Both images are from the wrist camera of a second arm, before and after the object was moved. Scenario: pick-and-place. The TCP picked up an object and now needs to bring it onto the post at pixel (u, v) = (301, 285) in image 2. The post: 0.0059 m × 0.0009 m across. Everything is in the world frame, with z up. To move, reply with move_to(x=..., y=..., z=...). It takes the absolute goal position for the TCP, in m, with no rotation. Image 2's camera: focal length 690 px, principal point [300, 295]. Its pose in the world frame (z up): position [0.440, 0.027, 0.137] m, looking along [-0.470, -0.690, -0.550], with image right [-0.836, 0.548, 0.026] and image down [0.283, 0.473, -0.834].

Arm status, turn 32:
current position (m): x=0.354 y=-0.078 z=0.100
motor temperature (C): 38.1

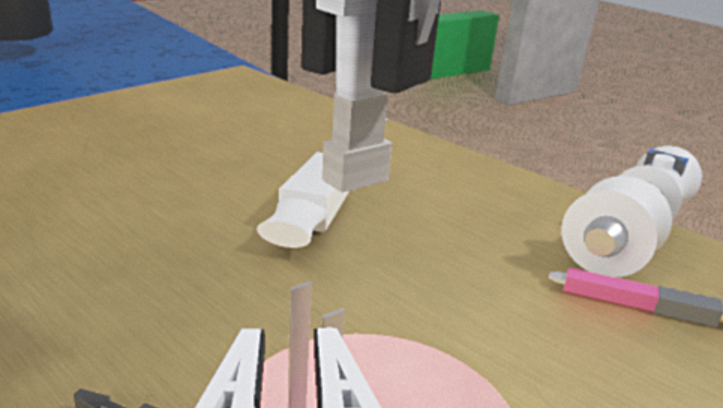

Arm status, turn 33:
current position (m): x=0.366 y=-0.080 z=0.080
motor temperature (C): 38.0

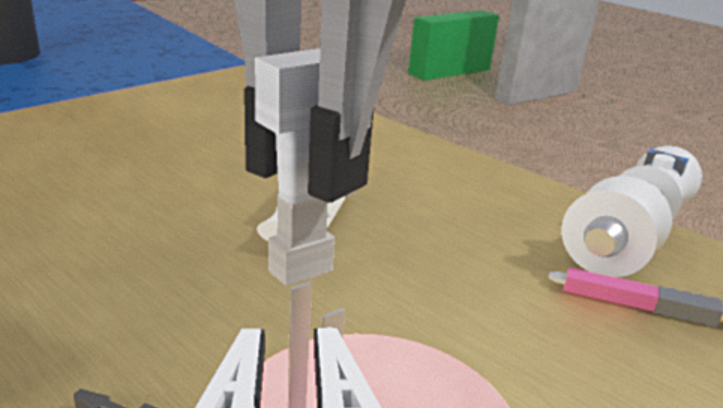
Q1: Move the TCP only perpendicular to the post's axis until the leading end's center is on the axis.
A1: move_to(x=0.363, y=-0.085, z=0.080)

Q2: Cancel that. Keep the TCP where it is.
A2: move_to(x=0.366, y=-0.080, z=0.080)
